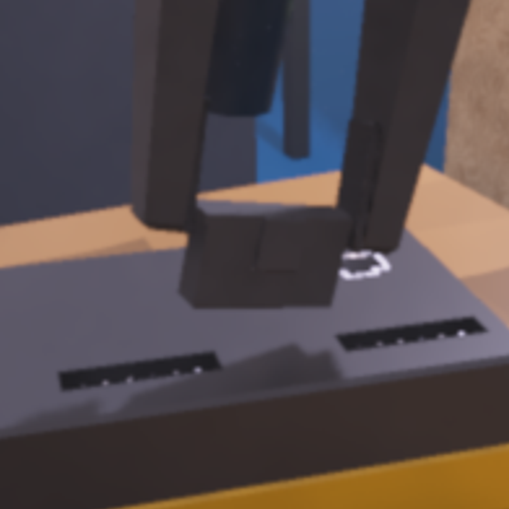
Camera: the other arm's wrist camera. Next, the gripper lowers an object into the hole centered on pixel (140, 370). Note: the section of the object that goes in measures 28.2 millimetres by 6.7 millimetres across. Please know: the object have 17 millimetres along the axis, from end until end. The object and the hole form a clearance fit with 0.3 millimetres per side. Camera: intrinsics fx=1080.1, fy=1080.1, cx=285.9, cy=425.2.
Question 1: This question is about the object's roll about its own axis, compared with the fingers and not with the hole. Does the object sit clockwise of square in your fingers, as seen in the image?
No
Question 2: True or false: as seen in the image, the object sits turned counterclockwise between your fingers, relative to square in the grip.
True
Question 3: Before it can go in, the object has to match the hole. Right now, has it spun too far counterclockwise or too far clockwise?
counterclockwise
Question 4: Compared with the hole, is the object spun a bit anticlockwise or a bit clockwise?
anticlockwise
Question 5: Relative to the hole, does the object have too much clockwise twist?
No.
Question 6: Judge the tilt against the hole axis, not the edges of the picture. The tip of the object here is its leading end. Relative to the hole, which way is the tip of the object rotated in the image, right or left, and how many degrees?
Left, 13 degrees
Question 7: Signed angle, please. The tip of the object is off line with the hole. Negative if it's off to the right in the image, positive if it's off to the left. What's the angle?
13°
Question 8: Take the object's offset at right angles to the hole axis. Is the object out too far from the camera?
Yes
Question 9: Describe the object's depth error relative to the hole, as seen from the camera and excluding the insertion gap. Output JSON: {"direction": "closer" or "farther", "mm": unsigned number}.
{"direction": "farther", "mm": 6.0}
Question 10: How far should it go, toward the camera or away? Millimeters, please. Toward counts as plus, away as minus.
+6.0 mm
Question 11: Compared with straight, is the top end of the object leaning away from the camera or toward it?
Away
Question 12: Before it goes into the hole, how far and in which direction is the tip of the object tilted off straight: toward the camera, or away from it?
3° toward the camera
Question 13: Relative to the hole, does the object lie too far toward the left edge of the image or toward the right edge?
It lies too far toward the right edge.
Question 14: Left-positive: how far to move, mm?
21.4 mm
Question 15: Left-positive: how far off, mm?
-21.4 mm
